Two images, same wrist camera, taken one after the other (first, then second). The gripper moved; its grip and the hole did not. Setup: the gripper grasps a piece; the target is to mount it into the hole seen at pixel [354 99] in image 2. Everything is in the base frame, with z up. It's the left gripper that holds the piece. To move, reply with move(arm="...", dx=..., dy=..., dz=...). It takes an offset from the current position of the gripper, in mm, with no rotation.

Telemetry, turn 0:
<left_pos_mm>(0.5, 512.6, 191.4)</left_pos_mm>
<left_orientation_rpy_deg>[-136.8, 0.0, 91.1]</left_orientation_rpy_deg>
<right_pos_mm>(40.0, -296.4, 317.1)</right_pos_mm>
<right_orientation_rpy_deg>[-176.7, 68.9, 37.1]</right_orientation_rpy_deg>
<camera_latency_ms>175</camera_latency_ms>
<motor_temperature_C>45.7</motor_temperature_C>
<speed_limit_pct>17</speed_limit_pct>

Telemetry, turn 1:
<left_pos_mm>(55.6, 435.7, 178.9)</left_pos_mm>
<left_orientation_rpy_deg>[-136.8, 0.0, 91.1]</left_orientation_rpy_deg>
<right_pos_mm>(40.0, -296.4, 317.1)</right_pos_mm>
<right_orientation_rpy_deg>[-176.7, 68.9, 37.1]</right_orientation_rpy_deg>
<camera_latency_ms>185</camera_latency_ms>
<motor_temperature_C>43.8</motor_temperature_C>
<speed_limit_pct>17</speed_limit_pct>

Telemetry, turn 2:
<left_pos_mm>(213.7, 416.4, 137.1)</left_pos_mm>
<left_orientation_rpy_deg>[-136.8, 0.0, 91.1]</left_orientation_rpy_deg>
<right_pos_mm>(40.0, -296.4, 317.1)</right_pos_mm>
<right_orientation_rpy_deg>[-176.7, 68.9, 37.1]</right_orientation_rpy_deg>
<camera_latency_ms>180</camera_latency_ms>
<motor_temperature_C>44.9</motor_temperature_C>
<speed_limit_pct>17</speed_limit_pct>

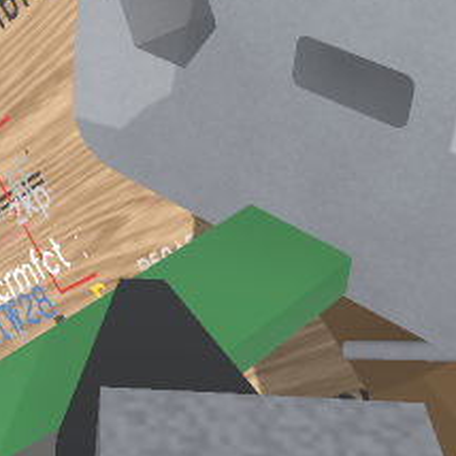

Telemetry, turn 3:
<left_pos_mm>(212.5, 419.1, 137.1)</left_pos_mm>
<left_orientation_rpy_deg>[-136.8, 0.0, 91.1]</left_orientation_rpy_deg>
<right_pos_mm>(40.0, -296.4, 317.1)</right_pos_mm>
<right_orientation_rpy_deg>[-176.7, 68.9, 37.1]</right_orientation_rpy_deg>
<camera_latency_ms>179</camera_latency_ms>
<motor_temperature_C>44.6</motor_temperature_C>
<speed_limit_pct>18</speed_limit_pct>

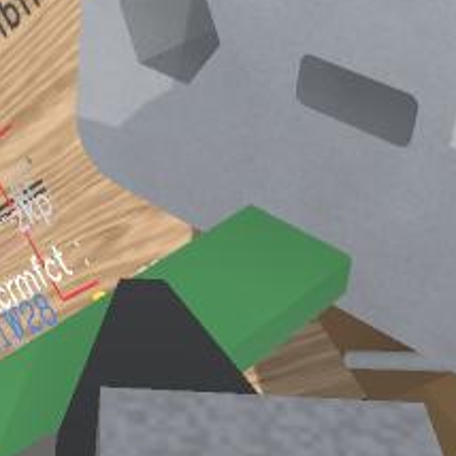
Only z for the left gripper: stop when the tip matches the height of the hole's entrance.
move(arm="left", dx=0.0, dy=0.0, dz=-12.9)
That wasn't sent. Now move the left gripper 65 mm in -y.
move(arm="left", dx=0.0, dy=-65.0, dz=0.0)
